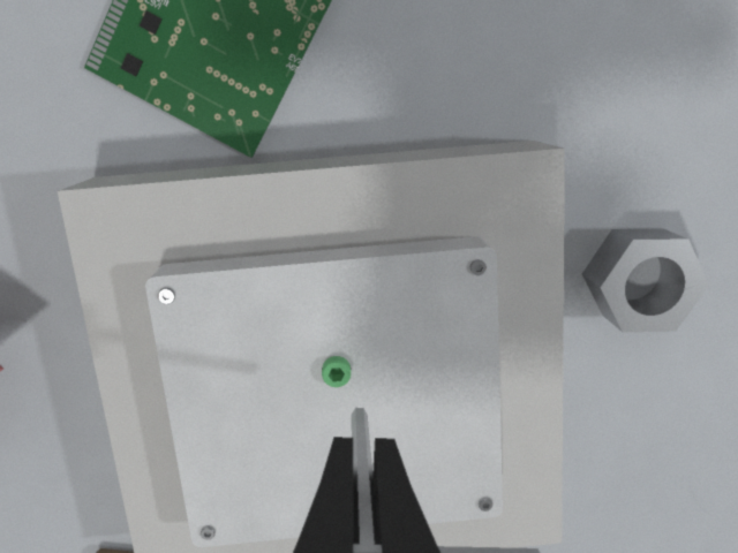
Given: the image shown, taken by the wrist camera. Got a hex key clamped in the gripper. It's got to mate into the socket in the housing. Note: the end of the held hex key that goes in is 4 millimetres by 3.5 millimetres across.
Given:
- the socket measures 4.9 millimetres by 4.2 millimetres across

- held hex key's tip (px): (359, 414)
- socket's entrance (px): (336, 374)
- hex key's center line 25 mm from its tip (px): (361, 449)
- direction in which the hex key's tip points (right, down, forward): [-0.03, -0.08, 1.00]
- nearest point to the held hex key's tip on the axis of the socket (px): (337, 419)
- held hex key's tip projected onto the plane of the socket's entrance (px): (355, 370)
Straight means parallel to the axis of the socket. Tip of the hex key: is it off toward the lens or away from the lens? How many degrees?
Away from the lens, 11.4°
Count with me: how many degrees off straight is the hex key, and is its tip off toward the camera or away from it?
11.4 degrees, away from the camera.
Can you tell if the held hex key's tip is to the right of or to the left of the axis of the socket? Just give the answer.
right
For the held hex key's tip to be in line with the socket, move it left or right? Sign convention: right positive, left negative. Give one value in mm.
-5.4
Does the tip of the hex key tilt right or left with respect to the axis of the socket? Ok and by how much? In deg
1.0° right
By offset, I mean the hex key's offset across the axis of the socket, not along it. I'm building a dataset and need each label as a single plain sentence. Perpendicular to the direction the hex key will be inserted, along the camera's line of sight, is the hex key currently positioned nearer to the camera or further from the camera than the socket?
It is positioned nearer to the camera.
